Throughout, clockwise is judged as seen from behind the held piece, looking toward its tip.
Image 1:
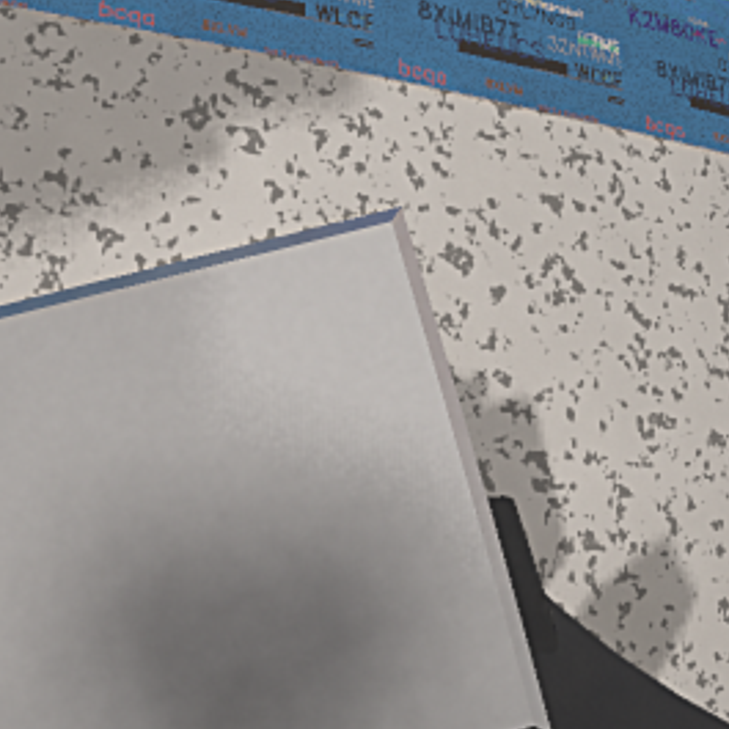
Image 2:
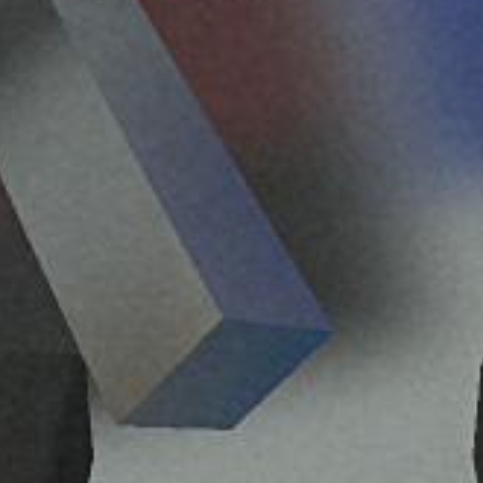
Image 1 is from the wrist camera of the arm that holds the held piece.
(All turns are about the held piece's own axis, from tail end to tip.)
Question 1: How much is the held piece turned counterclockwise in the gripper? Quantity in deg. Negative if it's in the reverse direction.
+14.4
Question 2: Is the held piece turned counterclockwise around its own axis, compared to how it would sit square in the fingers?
Yes
